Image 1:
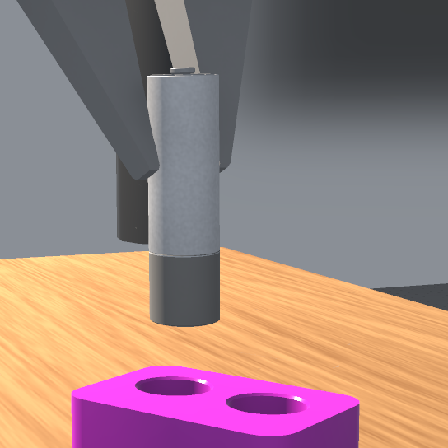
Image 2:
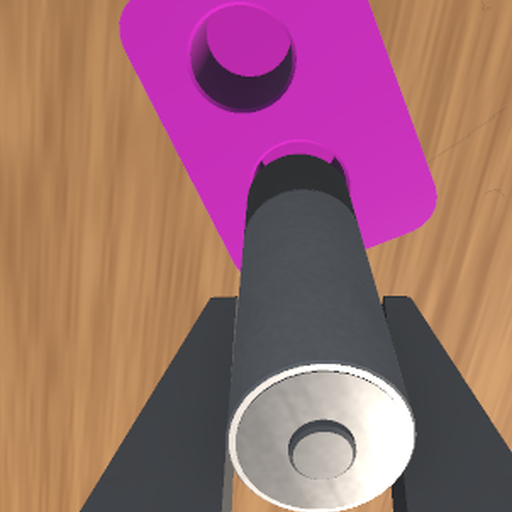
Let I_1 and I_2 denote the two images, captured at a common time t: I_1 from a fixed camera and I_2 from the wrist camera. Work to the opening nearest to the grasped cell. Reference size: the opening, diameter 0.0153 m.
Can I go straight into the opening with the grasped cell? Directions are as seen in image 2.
No. Move the grasped cell 3 mm away from the camera. Then guide it straight in.
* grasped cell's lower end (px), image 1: (184, 320)
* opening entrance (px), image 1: (174, 385)
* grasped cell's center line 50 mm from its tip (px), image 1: (182, 74)
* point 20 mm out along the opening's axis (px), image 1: (173, 291)
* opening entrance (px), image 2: (299, 188)
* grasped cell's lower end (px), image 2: (298, 202)
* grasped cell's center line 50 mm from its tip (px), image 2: (321, 444)
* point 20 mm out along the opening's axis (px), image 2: (302, 241)
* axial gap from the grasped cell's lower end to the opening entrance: 14 mm
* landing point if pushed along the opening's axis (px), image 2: (296, 168)
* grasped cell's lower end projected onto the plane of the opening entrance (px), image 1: (184, 389)
